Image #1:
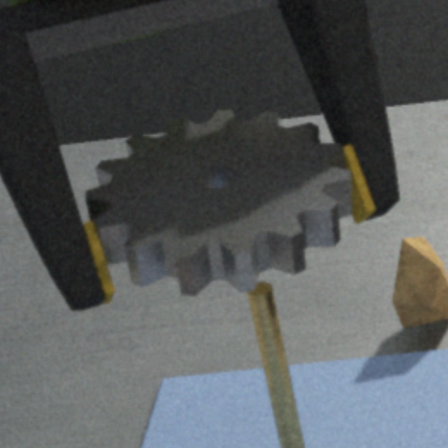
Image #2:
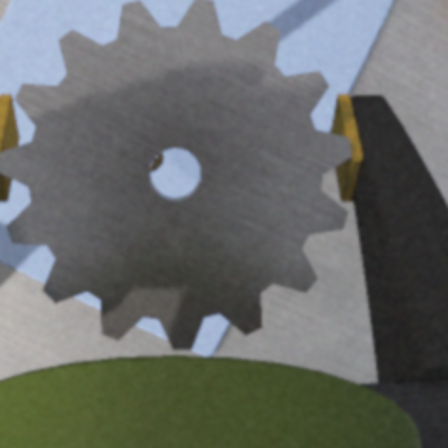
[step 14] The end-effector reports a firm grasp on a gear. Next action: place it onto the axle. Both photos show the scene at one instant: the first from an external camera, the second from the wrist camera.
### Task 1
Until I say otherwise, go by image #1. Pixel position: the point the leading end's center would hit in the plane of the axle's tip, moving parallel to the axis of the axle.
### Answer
[241, 296]
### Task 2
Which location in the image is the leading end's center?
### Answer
[223, 213]
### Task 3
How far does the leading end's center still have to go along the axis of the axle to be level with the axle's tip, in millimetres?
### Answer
19.4 mm
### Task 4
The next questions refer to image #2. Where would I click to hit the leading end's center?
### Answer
[175, 172]
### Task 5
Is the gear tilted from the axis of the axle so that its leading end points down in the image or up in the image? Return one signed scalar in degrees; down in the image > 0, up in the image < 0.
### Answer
+8.7
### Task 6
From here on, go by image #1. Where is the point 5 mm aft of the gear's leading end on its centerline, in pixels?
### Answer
[220, 192]
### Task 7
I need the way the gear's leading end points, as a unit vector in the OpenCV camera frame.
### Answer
[0.04, 0.85, 0.52]
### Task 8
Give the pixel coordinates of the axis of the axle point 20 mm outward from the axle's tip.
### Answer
[241, 203]
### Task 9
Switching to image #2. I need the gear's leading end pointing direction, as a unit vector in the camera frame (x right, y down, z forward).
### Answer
[0.00, 0.06, 1.00]
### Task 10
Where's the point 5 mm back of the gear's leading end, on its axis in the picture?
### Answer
[175, 173]
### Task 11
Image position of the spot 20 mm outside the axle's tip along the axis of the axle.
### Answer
[148, 178]
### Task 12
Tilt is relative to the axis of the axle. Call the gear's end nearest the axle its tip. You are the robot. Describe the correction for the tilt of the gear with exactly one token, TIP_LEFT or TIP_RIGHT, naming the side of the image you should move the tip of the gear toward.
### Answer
TIP_LEFT
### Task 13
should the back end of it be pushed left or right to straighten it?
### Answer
right
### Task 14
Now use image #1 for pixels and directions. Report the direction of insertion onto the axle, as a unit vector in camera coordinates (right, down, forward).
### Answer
[0.13, 0.90, 0.41]
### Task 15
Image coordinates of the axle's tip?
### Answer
[259, 288]
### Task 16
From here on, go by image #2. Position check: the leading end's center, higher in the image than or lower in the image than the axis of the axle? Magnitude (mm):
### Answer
0.7 mm higher
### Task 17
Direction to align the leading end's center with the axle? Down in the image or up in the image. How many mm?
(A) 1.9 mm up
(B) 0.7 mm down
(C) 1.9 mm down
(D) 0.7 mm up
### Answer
B
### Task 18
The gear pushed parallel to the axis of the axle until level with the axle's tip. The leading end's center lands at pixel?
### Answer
[171, 153]
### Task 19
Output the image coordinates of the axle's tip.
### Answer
[148, 157]
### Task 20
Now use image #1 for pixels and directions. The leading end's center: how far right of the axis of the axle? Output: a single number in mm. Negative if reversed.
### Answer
-3.8
